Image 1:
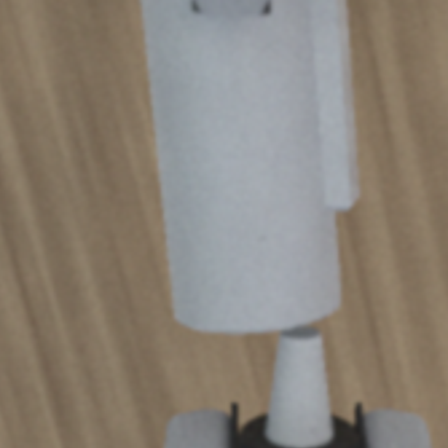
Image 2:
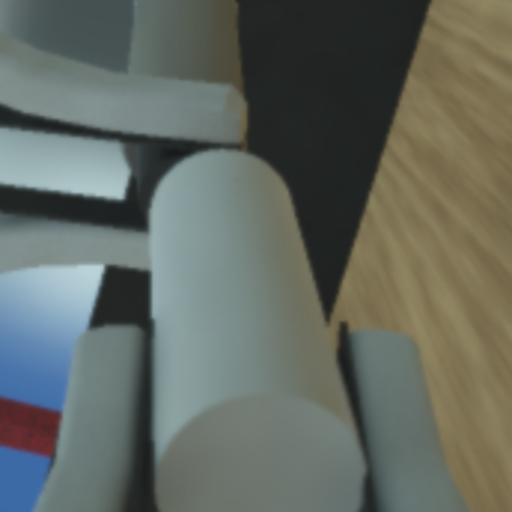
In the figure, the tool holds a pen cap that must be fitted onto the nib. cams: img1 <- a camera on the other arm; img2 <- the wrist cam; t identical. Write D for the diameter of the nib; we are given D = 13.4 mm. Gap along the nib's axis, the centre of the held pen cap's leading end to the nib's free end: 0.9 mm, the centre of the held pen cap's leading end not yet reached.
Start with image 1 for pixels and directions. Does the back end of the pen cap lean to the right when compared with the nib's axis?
No

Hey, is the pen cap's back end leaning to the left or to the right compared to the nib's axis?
Left

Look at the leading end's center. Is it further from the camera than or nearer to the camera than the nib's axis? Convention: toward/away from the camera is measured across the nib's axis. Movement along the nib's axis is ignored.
Further
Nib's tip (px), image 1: (300, 332)
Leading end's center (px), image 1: (257, 308)
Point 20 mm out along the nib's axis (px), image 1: (302, 130)
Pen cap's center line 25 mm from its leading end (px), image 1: (235, 62)
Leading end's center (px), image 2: (221, 214)
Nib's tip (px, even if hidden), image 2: (182, 239)
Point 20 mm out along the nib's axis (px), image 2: (181, 335)
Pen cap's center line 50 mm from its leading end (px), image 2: (259, 472)
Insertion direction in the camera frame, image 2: [-0.02, -0.42, 0.91]
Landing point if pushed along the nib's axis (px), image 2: (221, 210)
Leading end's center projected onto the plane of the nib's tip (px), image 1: (257, 317)

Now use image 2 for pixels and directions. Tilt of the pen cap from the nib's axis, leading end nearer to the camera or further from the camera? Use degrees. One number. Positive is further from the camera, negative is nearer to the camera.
5

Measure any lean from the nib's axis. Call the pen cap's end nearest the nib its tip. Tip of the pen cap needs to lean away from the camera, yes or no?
No
